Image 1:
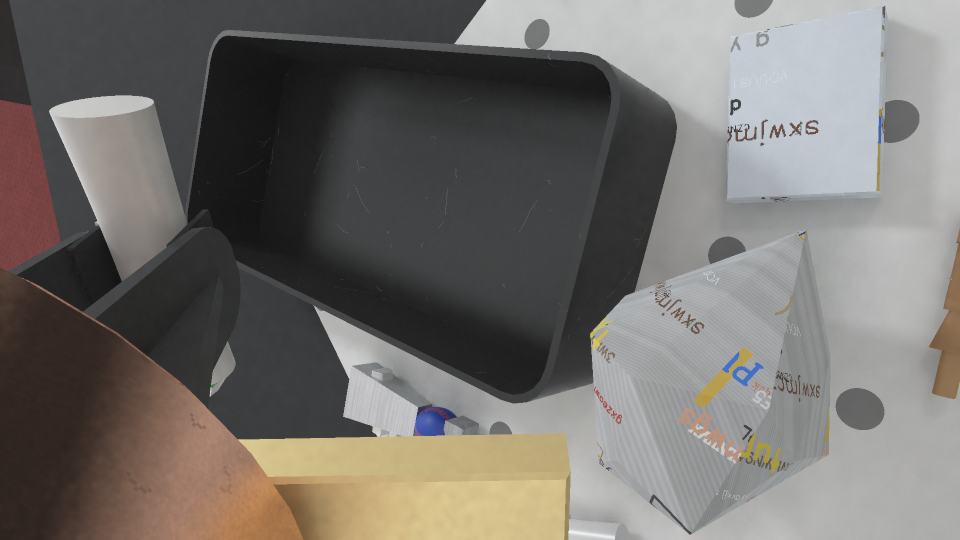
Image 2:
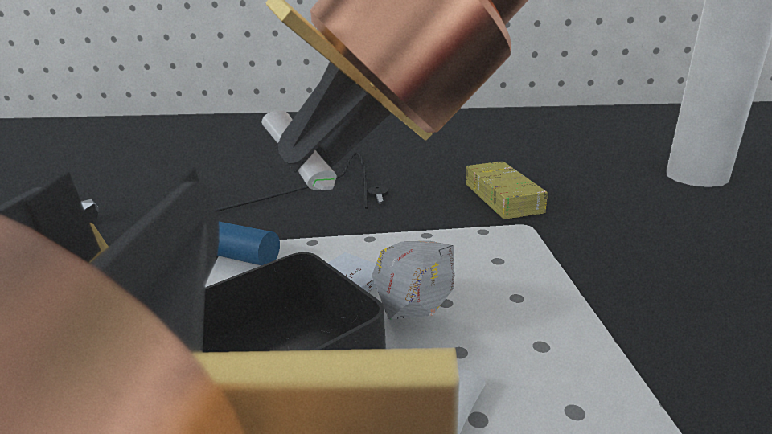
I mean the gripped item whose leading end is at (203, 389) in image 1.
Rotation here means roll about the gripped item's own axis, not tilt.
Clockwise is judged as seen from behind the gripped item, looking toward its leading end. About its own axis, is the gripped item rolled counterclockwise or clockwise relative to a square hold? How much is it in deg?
24° clockwise

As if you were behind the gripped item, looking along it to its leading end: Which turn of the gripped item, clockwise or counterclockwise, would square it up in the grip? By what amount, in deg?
24° counterclockwise

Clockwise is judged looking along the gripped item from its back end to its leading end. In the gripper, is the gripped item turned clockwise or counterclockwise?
clockwise
